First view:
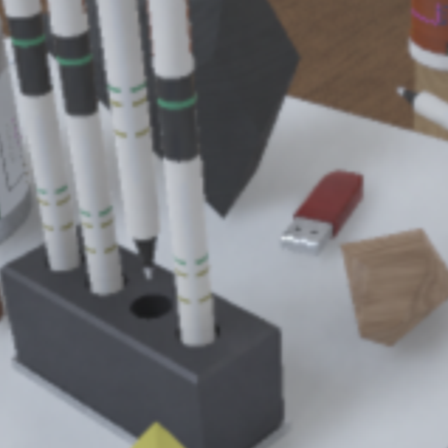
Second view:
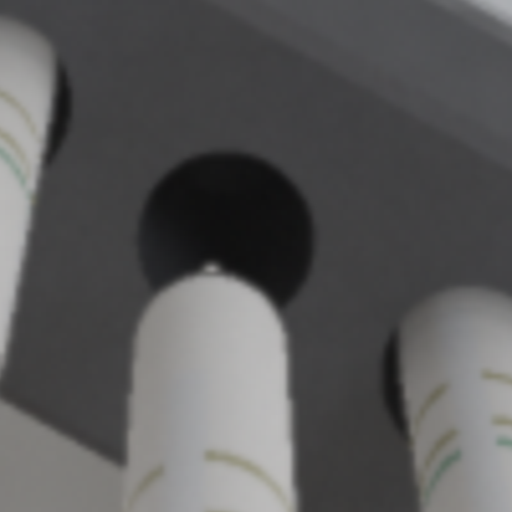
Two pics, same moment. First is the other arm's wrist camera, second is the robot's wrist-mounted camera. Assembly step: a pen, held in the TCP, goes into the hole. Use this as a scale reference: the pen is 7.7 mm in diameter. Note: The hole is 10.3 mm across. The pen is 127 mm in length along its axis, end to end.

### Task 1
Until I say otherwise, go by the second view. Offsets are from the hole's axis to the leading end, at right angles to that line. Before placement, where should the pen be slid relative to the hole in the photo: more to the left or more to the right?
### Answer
It should be slid more to the right.
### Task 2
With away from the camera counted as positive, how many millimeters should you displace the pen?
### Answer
0.8 mm
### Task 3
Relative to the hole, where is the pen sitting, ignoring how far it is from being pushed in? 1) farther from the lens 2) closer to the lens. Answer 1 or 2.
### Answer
2
